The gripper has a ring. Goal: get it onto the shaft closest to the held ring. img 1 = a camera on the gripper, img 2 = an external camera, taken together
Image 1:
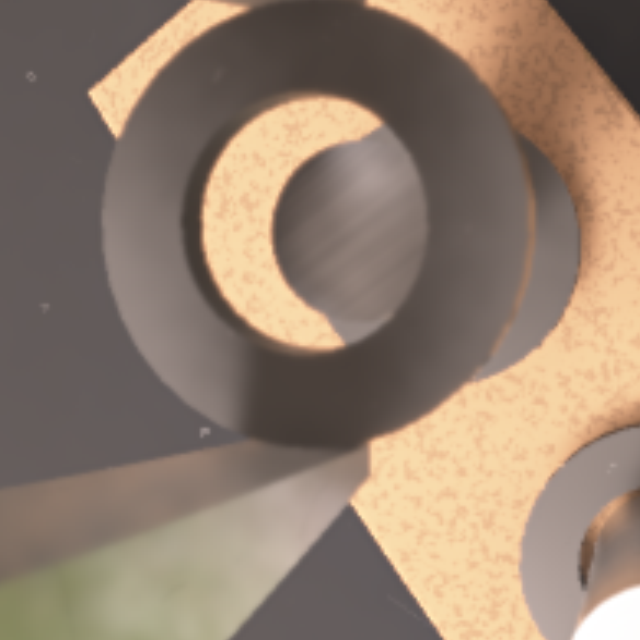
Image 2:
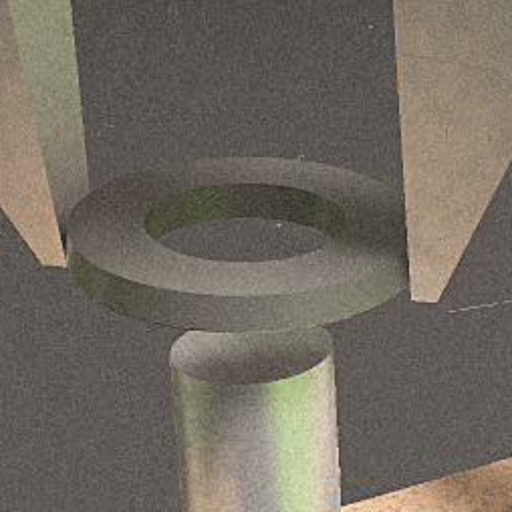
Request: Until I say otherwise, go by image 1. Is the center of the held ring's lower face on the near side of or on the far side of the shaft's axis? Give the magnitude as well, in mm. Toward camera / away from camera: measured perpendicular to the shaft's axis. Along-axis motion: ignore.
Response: 0.3 mm to the far side

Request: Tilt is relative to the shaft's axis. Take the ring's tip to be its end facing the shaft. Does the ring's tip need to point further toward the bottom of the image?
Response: Yes

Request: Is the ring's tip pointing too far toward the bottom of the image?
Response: No
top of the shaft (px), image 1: [356, 230]
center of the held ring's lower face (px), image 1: [315, 223]
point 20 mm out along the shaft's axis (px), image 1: [284, 216]
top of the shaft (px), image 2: [251, 347]
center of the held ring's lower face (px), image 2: [245, 256]
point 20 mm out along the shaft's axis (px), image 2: [241, 187]
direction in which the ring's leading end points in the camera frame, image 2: [-0.05, 0.95, 0.30]
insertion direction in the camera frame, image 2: [0.02, 0.96, 0.30]
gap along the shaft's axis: 11.6 mm
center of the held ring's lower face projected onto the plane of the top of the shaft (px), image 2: [251, 348]
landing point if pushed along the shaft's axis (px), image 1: [353, 230]

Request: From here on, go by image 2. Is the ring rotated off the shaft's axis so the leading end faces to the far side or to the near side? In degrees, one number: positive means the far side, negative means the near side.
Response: 1

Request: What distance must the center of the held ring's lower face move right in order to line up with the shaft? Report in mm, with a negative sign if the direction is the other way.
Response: 0.1
